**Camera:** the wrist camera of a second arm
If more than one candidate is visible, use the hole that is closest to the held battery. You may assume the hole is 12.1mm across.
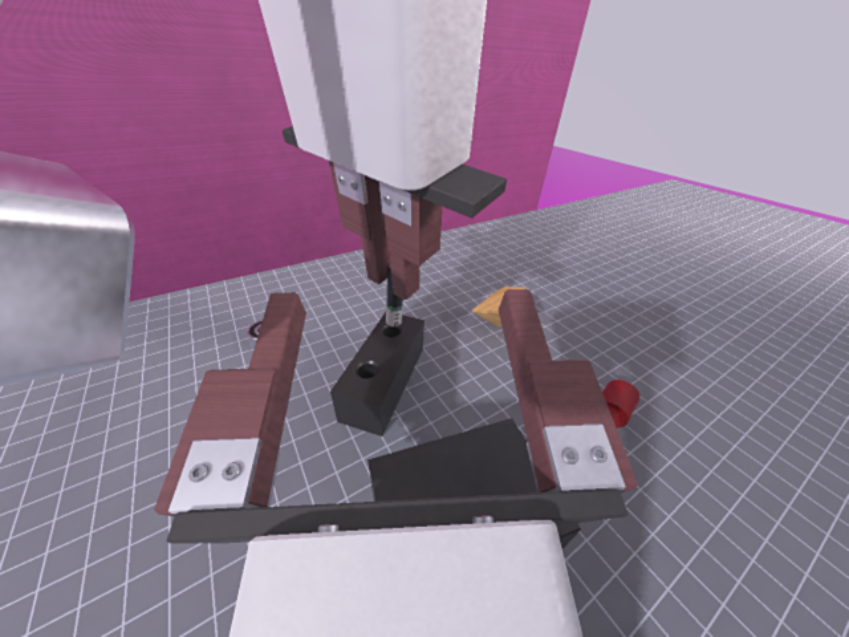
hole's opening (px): [391, 330]
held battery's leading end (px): [393, 321]
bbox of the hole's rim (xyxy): [382, 324, 400, 336]
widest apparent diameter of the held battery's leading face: 15 px
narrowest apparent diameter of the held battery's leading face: 10 px
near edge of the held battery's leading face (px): [393, 326]
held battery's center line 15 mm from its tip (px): [394, 304]
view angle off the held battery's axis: 47.2 deg
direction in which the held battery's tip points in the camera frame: [-0.11, 0.74, 0.67]
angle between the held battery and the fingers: 9.1 deg
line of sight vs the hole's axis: 49.0 deg
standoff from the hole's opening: 9 mm
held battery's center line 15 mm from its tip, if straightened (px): [392, 303]
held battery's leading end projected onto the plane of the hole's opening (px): [393, 331]
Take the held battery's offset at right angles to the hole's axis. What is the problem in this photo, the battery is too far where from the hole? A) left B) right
B
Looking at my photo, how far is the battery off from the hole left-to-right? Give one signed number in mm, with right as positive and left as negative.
+1 mm
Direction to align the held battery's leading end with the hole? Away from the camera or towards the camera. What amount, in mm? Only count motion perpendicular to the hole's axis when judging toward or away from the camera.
1 mm away
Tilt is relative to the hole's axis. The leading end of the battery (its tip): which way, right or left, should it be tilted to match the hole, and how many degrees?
Right, 3.8°
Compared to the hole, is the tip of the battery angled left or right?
Left.
